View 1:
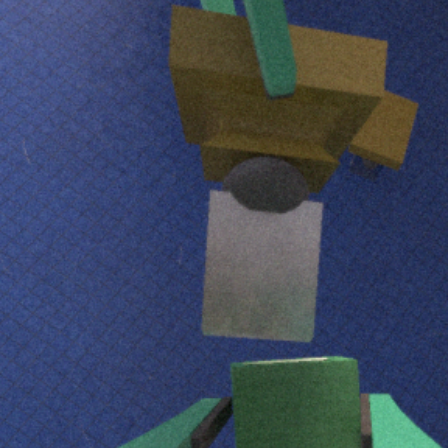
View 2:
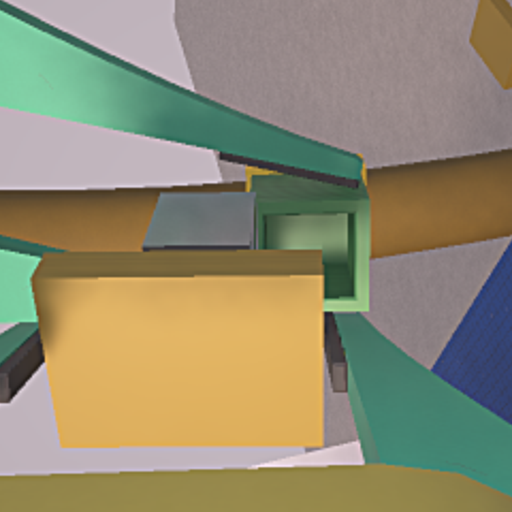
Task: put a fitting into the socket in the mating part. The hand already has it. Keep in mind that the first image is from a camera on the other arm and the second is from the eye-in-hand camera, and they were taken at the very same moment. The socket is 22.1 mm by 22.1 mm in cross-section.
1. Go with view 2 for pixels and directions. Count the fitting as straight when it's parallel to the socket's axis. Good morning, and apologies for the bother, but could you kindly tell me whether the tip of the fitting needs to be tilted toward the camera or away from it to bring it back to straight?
Away
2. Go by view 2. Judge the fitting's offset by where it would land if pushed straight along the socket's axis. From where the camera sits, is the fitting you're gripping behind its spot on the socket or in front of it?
In front
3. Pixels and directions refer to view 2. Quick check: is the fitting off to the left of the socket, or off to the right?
It's off to the left.
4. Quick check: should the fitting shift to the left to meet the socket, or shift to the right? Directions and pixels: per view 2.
It should shift to the right.
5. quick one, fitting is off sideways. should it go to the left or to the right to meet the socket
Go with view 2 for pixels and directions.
to the right
